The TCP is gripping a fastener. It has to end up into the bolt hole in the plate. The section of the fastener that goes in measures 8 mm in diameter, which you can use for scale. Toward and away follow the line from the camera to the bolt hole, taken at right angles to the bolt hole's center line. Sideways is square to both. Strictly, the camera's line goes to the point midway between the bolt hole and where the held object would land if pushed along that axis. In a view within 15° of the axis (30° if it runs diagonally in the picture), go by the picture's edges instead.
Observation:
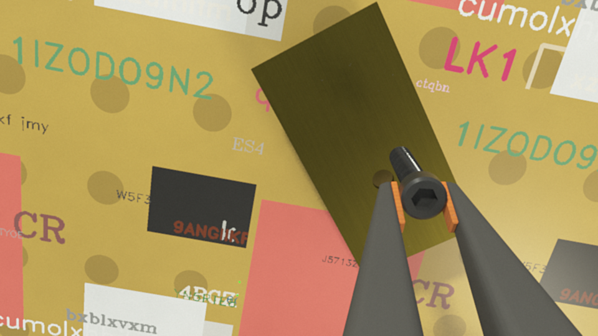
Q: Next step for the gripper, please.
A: Tilt the fastener's back end 3.0° farther from the camera, pivoting on its tip. Move the fastener 9.7 mm left and 13.8 mm farther from the camera. Then guide it straight in.
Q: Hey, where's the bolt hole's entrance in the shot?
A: (383, 179)
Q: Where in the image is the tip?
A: (400, 156)
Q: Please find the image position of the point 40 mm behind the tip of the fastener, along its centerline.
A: (422, 196)
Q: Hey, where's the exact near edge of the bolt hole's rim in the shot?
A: (378, 170)
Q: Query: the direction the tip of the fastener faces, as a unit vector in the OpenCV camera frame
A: [0.06, -0.29, 0.95]
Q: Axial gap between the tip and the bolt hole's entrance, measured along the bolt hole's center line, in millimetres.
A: 21.0 mm
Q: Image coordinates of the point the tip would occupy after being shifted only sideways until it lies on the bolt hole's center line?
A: (392, 199)
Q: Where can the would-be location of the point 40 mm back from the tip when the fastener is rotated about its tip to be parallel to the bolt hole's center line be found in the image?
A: (428, 201)
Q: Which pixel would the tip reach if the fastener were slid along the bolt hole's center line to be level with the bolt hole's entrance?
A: (390, 140)
